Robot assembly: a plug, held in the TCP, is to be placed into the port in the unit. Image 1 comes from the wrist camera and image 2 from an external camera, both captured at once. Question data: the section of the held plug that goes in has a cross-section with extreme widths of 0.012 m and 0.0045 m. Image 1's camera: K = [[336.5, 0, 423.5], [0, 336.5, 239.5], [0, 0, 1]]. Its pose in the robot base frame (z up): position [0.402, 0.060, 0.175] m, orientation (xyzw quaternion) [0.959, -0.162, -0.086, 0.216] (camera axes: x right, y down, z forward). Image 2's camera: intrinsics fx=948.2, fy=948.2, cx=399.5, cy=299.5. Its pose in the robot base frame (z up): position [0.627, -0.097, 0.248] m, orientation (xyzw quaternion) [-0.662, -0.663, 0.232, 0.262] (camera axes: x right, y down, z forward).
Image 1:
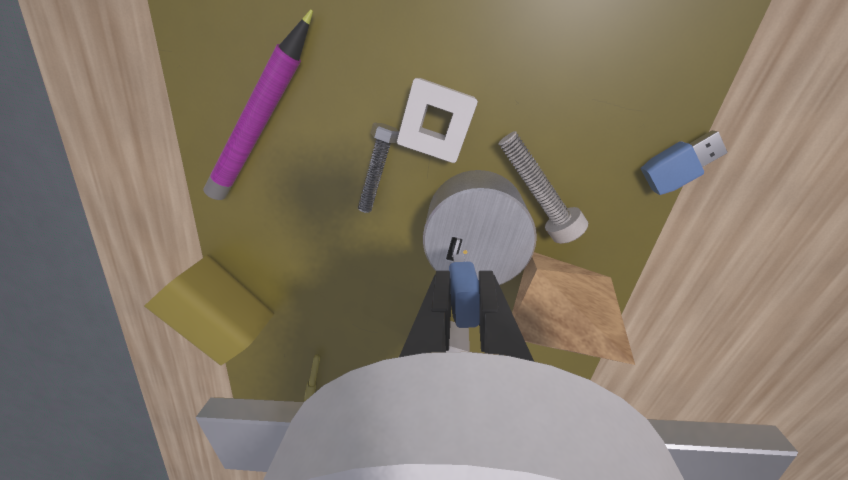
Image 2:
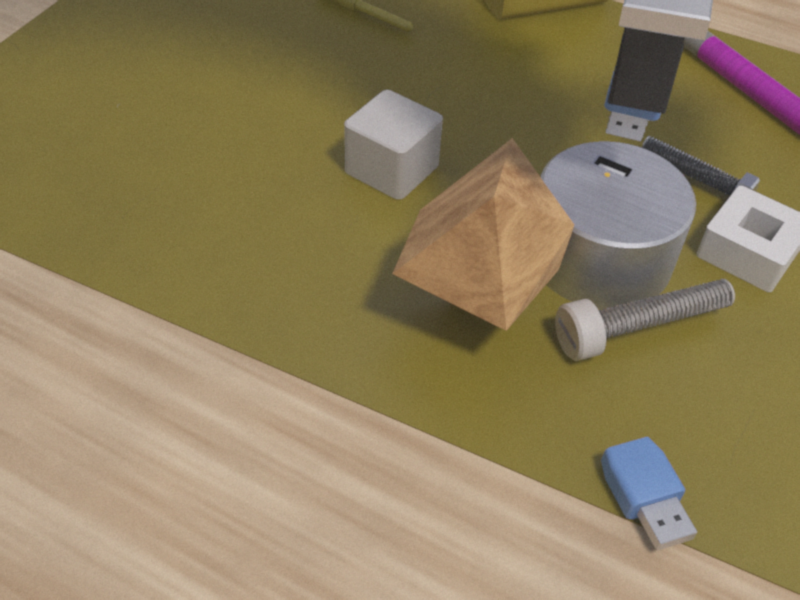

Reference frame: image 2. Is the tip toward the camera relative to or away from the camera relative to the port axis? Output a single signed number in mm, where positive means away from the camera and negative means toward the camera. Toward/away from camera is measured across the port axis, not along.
-2.2
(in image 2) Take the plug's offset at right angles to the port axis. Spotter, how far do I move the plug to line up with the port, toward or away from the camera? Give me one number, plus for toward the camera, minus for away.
-2.2 mm
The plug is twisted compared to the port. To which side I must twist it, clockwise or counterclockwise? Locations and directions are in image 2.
Clockwise
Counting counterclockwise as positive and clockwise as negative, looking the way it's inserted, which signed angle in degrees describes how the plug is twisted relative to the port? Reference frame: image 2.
15°
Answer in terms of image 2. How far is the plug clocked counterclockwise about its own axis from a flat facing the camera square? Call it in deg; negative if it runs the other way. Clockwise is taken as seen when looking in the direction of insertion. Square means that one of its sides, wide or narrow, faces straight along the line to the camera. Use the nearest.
4
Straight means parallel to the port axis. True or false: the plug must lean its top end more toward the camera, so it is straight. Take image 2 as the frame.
False
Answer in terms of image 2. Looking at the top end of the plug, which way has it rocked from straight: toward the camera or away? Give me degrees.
Toward the camera, 6°
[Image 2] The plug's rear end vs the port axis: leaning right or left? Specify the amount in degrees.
2 degrees right
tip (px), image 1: [458, 266]
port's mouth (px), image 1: [454, 249]
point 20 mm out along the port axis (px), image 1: [453, 271]
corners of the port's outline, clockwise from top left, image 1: [452, 236], [462, 238], [456, 261], [445, 259]
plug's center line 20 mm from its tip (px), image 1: [463, 291]
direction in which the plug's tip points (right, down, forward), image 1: [0.00, -0.41, 0.91]
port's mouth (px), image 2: [613, 166]
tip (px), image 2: [624, 132]
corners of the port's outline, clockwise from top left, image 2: [599, 155], [633, 169], [627, 177], [593, 163]
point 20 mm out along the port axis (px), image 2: [625, 120]
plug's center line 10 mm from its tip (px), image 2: [631, 110]
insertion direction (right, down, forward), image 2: [-0.04, 0.65, 0.76]
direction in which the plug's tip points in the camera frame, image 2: [-0.04, 0.57, 0.82]
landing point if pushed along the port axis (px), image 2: [613, 170]
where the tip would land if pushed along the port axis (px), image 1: [458, 248]
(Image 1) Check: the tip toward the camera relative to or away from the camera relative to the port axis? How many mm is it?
0.5 mm toward
